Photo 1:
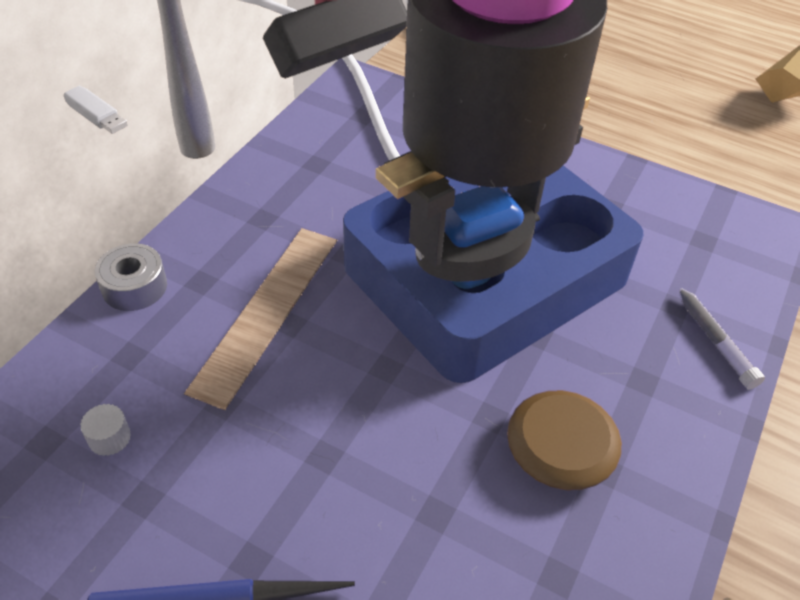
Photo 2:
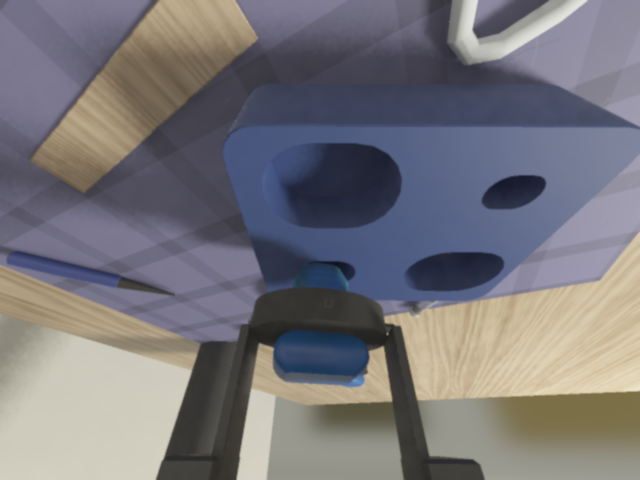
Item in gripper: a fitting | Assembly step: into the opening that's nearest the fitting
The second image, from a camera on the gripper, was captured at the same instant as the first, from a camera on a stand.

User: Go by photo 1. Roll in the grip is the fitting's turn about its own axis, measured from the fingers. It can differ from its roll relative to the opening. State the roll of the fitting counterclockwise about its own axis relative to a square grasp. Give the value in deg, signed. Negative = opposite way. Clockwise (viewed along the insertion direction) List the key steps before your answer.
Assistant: Across its leading end, its midline runs from (452, 281) to (487, 268)
Square in the fingers, that would run from (454, 284) to (485, 266)
So it's rolled about 10° clockwise
Answer: -10
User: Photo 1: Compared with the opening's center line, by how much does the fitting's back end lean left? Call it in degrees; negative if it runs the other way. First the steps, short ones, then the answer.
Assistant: Leading end at (470, 275)
30 mm back along its center line: (475, 231)
If it were straight, that would be at (476, 230)
The difference has a component of 0.5 px left
At about 2.19 px/mm, that's 0.5 / 2.19 = 0.2 mm
Its back end leans asin(0.2 / 30) = 0° that way
Answer: 0
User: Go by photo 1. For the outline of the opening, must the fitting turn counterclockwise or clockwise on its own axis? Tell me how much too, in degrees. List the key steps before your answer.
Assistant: Across its leading end, its midline runs from (452, 281) to (487, 268)
Matched to the opening, that would run from (454, 284) to (485, 266)
So it's rolled about 10° clockwise
Answer: counterclockwise, 10°
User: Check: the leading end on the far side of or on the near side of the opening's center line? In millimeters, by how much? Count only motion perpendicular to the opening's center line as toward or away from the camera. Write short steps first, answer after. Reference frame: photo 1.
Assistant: Photo 1: leading end at (470, 275), opening at (477, 273)
Photo 2: leading end at (320, 272), opening at (327, 273)
Let g be the gap along the axis, d the offset away from photo 1's camera, and s the offset to the right in photo 1
s ≈ -3.5 mm
In photo 1 it looks -1.2 mm out along the axis: 0.69 g + 0.73 d = -1.2
In photo 2 it looks -0.5 mm out along the axis: 0.84 g - 0.37 d + 0.4 s = -0.5
Solving: g = 0.2 mm, d = -1.9 mm
Answer: near side, 1.9 mm
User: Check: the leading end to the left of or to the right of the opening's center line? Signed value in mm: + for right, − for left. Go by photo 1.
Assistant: -3.5
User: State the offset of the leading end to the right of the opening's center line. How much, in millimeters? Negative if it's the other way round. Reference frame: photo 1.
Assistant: -3.5
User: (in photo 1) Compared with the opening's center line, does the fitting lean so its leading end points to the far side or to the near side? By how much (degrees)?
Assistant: far side, 1°
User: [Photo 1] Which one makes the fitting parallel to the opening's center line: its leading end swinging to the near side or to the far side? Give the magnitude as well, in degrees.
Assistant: near side, 1°
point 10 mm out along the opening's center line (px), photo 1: (479, 259)
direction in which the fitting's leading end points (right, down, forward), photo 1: [-0.02, 0.65, 0.76]
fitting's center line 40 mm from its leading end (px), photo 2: (318, 356)
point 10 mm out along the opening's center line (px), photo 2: (328, 290)
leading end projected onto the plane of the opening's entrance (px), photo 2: (320, 271)
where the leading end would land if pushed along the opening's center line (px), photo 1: (470, 275)
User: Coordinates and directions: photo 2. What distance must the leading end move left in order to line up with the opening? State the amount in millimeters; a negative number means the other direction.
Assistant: -3.7
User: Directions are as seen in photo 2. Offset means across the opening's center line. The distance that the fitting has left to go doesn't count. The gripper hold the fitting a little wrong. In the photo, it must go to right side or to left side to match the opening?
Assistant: Right side
